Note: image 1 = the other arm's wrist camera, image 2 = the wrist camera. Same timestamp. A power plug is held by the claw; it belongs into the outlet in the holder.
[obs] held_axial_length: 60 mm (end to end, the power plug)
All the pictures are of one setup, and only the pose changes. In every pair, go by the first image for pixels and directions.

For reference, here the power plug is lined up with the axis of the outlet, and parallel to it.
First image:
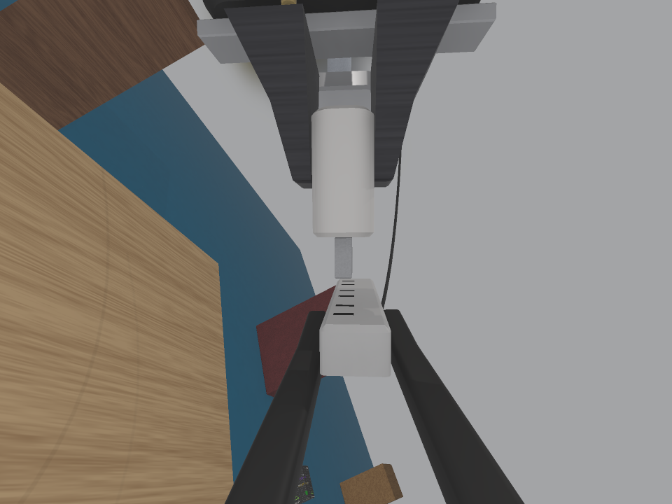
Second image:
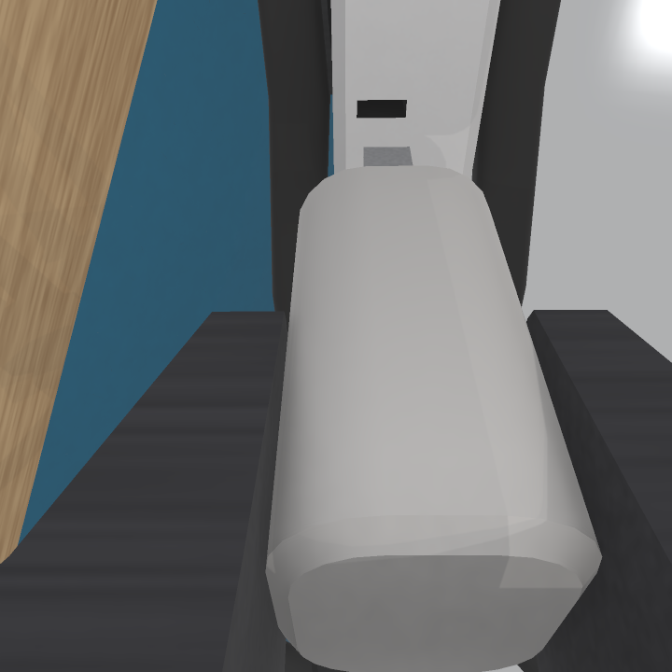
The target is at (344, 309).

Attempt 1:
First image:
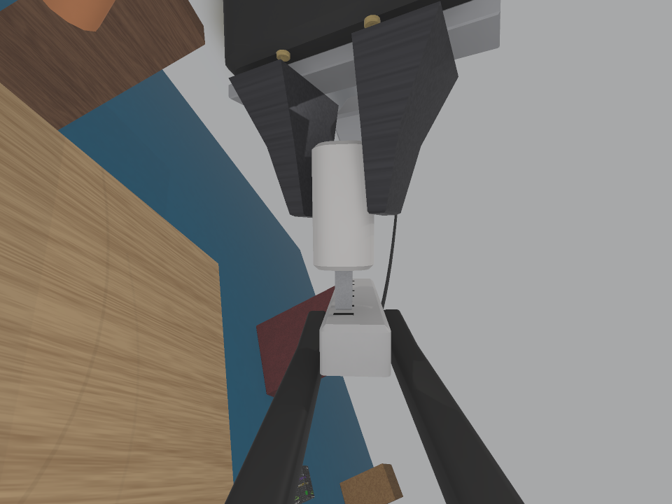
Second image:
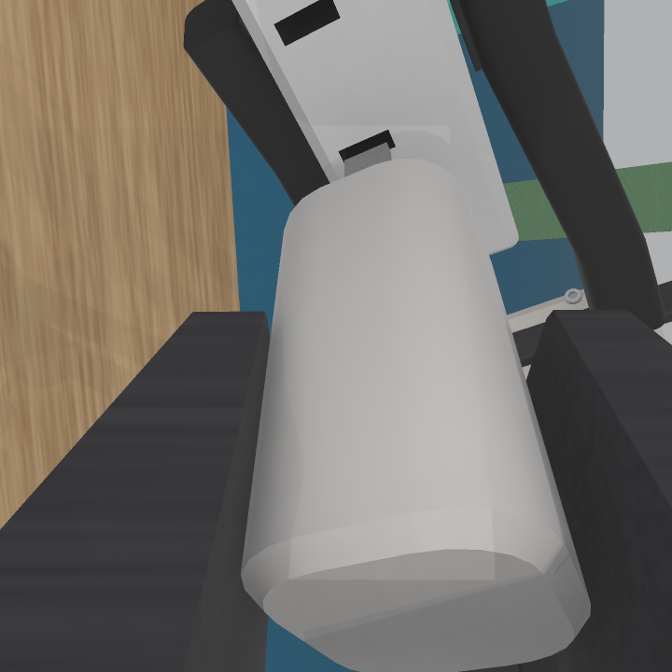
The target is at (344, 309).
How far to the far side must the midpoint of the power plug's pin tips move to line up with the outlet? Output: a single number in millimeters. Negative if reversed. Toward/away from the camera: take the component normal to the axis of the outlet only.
0.0

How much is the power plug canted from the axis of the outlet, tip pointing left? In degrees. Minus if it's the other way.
-0.1

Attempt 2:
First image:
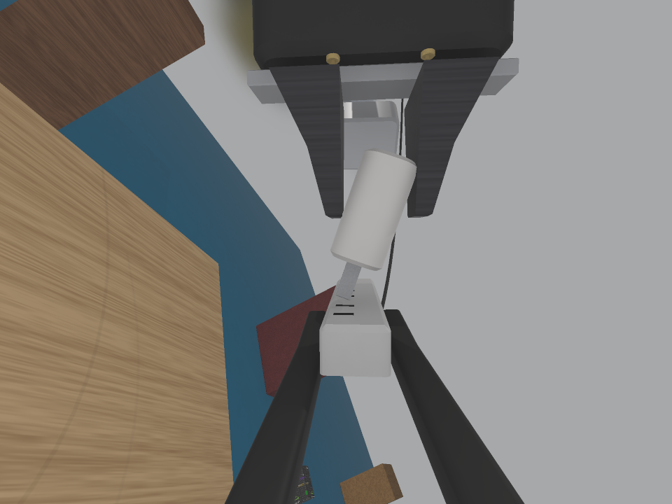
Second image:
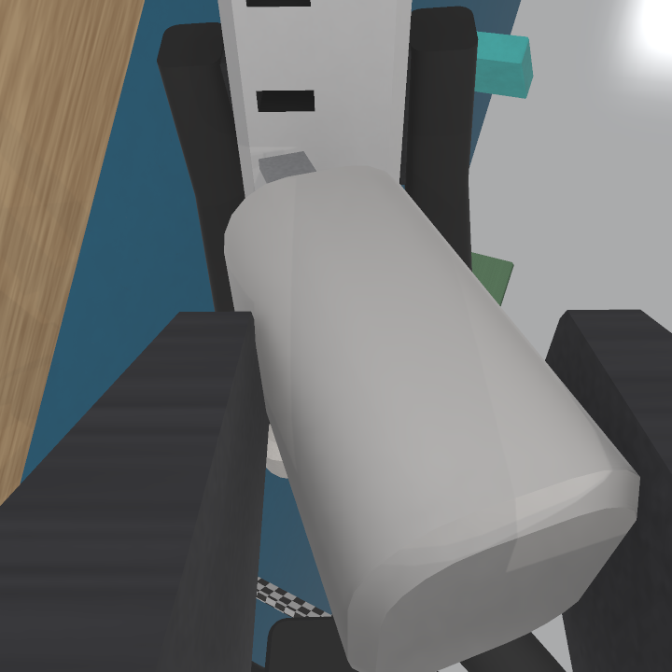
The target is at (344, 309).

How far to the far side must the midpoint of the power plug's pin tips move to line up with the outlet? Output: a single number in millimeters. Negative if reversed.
-11.9

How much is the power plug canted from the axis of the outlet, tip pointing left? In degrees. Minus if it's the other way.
19.4

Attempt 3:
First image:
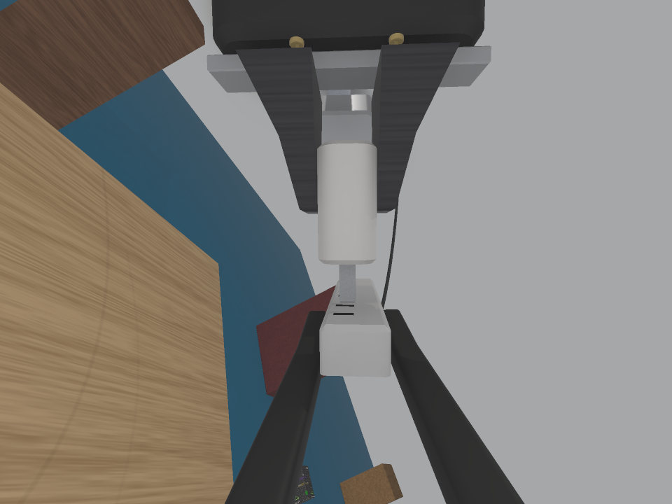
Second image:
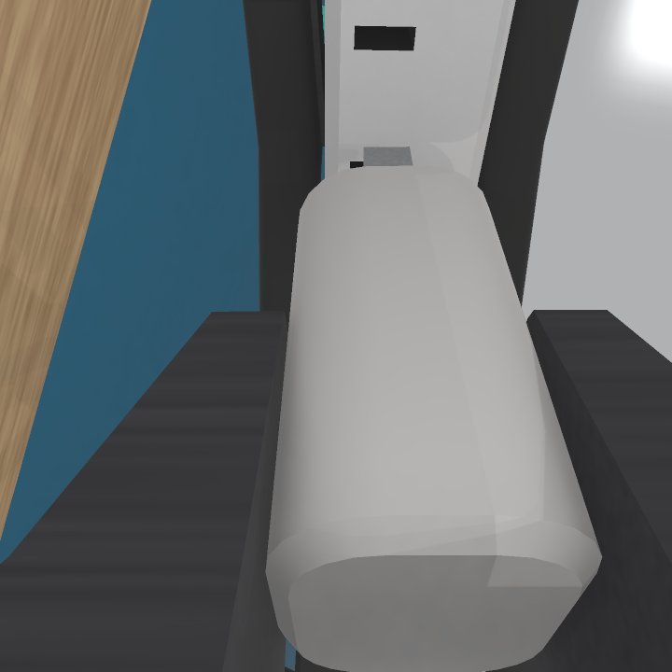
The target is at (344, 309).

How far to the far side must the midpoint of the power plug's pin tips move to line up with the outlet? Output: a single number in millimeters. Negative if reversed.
-4.8

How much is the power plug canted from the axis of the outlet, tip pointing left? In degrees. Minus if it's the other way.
0.0

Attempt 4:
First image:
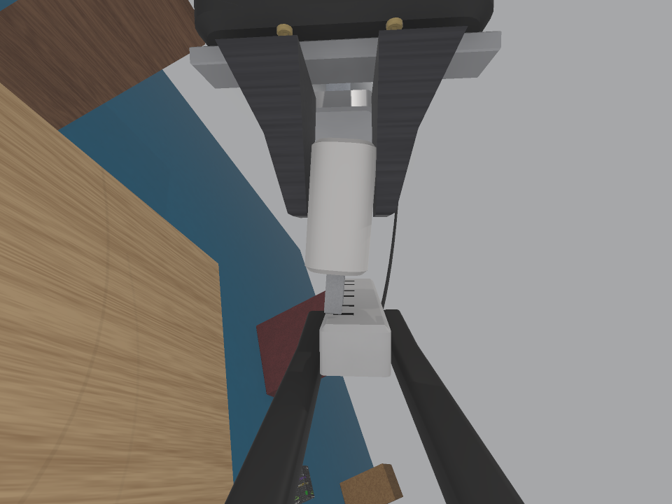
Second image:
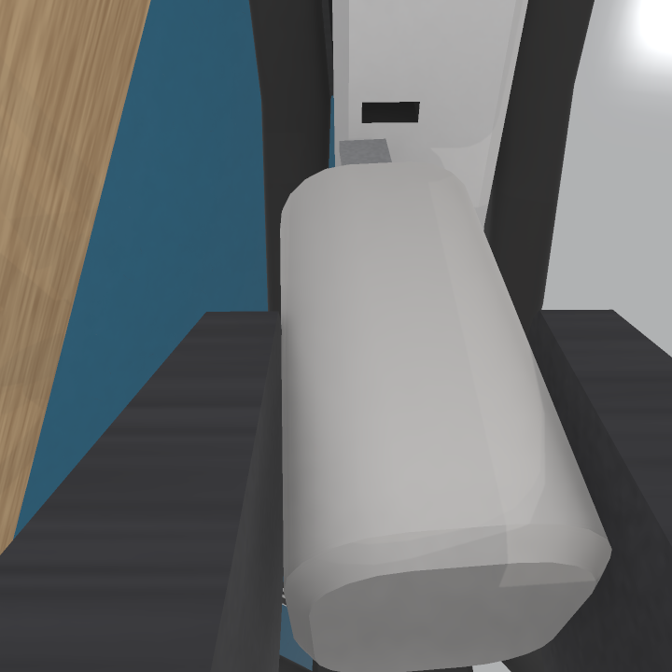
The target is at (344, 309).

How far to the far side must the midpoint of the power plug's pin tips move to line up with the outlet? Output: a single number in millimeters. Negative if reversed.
3.4

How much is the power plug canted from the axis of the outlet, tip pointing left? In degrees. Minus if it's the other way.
4.4
